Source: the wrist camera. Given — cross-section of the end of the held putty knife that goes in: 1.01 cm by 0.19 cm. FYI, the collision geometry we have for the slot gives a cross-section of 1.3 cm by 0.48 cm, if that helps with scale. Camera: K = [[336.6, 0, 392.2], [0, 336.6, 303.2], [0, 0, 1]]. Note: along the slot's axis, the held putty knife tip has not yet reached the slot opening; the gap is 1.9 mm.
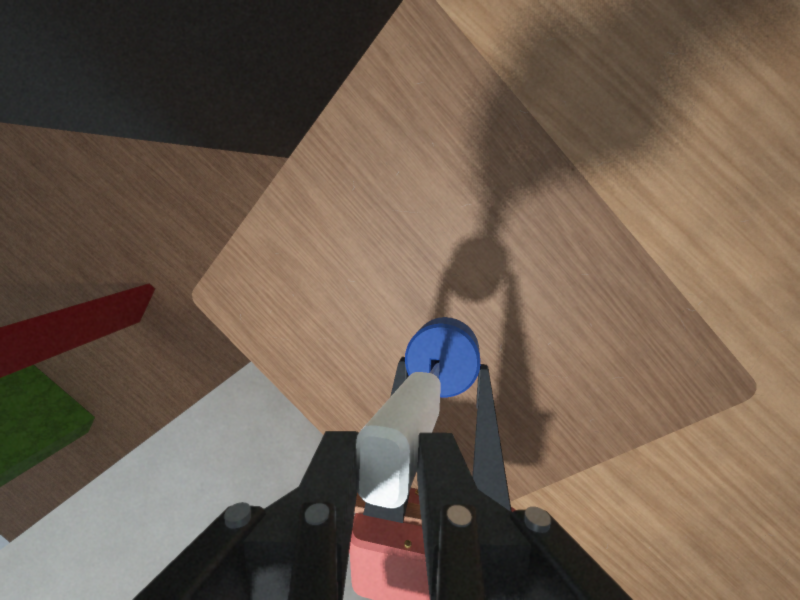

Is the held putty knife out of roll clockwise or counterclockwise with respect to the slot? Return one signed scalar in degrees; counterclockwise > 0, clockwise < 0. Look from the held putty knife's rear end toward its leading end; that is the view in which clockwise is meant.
0
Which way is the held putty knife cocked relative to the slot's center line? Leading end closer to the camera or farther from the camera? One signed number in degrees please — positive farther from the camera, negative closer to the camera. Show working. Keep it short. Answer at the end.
If it were straight, the held putty knife would be seen about 17° from end-on
It's seen about 16° from end-on
Its rear end leans 17 - 16 = 1° closer to the camera, so its leading end points farther from the camera
Answer: 1
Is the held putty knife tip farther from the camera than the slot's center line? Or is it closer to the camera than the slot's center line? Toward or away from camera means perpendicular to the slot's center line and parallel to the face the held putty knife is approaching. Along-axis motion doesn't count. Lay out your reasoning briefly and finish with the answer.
Leading end at (438, 370), slot at (434, 371)
Gap along the axis ≈ 1.9 mm
Pushed straight in, it lands at (438, 369)
Its miss has a component of 2.8 px closer to the camera
Scale that way ≈ 1.69 px/mm
Offset = 2.8 / 1.69 = 1.7 mm
Answer: closer
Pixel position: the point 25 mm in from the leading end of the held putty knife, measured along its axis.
(431, 382)
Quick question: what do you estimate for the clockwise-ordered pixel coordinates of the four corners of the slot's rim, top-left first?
(430, 359), (439, 360), (438, 382), (429, 381)
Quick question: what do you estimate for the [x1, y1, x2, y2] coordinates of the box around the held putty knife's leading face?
[437, 362, 439, 378]
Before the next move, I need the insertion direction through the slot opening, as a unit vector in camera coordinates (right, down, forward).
[0.23, -0.09, 0.97]
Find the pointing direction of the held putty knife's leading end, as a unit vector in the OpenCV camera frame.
[0.27, -0.04, 0.96]
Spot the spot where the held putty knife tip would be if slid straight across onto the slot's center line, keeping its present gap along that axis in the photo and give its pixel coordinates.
(434, 372)
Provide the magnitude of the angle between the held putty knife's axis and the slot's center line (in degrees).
4
